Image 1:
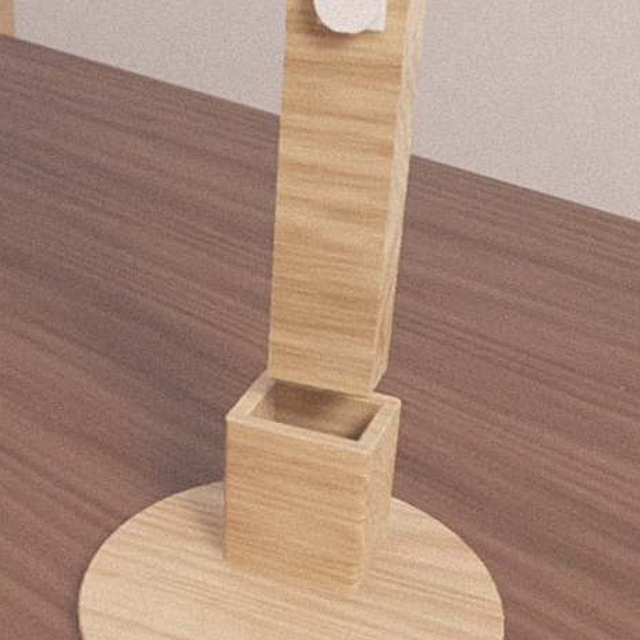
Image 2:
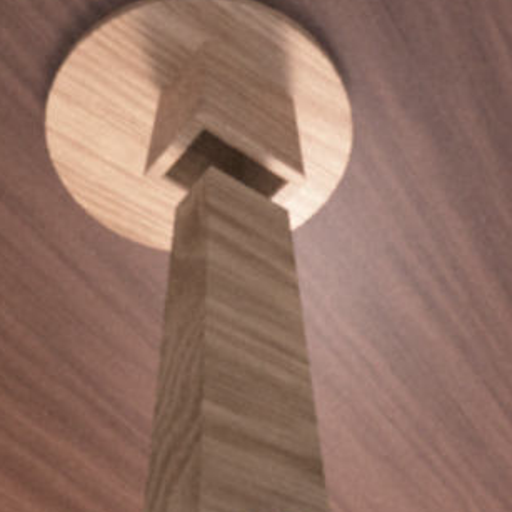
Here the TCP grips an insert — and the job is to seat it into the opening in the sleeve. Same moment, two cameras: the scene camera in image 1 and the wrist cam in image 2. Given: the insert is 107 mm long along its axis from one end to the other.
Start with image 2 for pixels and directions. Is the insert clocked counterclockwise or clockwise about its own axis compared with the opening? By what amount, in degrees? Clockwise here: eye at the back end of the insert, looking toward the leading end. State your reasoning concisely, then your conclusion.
Across its leading end, its midline runs from x=195, y=186 to x=267, y=225
Matched to the opening, that would run from x=196, y=185 to x=266, y=226
So it's rolled about 2° counterclockwise
Answer: 2° counterclockwise

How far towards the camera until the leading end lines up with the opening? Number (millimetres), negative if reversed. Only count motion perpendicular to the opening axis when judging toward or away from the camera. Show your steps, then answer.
Image 2: leading end at x=232, y=206, opening at x=224, y=179
Image 1: leading end at x=327, y=375, opening at x=314, y=408
Let g be the gap along the axis, d the offset away from image 2's camera, and s the offset to the right in image 2
s ≈ 2.1 mm
In image 2 it looks 6.9 mm out along the axis: 0.61 g + 0.79 d - 0.01 s = 6.9
In image 1 it looks 7.8 mm out along the axis: 0.86 g - 0.48 d + 0.16 s = 7.8
Solving: g = 9.5 mm, d = 1.4 mm
Answer: +1.4
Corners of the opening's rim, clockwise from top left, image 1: x=275, y=378, x=380, y=402, x=357, y=439, x=247, y=413
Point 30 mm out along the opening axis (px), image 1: x=322, y=294
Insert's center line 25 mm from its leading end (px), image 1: x=335, y=277
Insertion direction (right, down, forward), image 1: [-0.03, 0.85, 0.52]
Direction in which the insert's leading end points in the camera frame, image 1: [-0.04, 0.86, 0.50]
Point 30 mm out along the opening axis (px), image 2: x=222, y=260
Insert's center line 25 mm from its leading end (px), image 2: x=233, y=277
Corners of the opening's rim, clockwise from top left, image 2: x=204, y=130, x=286, y=181, x=243, y=223, x=162, y=176
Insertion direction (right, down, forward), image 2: [-0.03, -0.52, 0.85]
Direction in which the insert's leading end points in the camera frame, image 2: [-0.05, -0.50, 0.86]
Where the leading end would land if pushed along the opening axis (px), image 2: x=232, y=183
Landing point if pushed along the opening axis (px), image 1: x=324, y=410

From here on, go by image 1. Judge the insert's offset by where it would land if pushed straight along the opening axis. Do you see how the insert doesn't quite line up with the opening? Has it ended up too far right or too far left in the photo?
It's ended up too far right.
